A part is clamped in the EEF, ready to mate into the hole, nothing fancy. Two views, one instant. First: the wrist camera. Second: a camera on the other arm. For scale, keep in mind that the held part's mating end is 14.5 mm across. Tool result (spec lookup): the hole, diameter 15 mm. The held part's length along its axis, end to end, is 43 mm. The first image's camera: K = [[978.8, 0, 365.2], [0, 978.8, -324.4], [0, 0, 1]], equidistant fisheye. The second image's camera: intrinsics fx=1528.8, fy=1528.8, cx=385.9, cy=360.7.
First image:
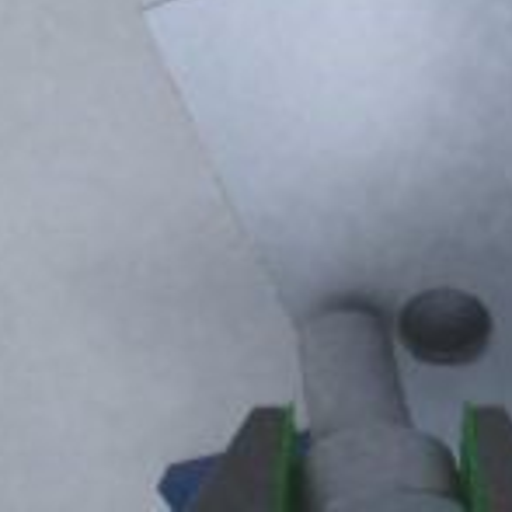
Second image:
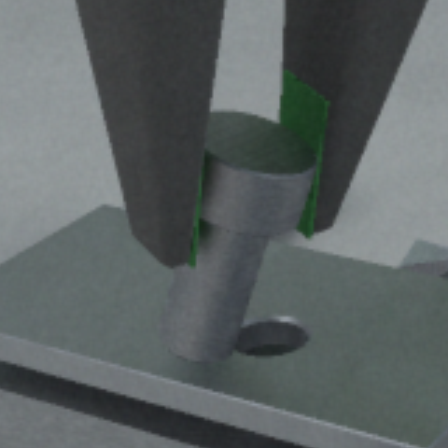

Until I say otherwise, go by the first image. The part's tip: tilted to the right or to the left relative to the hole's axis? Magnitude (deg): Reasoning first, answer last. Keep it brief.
Tip at (342, 338)
30 mm back along its center line: (370, 472)
If it were straight, that would be at (317, 435)
The difference has a component of 57.1 px to the right
At about 7.54 px/mm, that's 57.1 / 7.54 = 7.6 mm
Its back end leans asin(7.6 / 30) = 15° that way, so its tip points to the left
Final answer: left, 15°
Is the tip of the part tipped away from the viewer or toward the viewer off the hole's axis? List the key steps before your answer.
Tip at (342, 338)
30 mm back along its center line: (370, 472)
If it were straight, that would be at (317, 435)
The difference has a component of 35.7 px away from the viewer
At about 5.52 px/mm, that's 35.7 / 5.52 = 6.5 mm
Its back end leans asin(6.5 / 30) = 13° that way, so its tip points toward the viewer
Final answer: toward
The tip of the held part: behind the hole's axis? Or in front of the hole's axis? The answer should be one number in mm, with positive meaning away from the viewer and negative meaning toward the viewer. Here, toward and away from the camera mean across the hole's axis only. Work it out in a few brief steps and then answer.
The first image: tip at (342, 338), hole at (444, 330)
The second image: tip at (194, 344), hole at (268, 335)
Let g be the gap along the axis, d the offset away from the first image's camera, and s the offset to the right in the first image
s ≈ -15.9 mm
In the first image it looks 1.8 mm out along the axis: 0.47 g + 0.88 d + 0.09 s = 1.8
In the second image it looks -0.7 mm out along the axis: 0.88 g - 0.43 d + 0.2 s = -0.7
Solving: g = 3.7 mm, d = 1.7 mm
Final answer: 1.7
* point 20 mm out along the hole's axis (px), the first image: (441, 391)
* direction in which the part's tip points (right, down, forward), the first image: [-0.14, -0.06, 0.99]
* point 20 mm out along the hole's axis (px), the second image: (261, 240)
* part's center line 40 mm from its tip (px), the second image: (250, 156)
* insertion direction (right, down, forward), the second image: [0.03, 0.87, 0.49]
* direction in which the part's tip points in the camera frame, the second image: [-0.30, 0.80, 0.52]
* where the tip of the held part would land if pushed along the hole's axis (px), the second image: (196, 361)
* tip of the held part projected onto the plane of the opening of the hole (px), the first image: (344, 328)
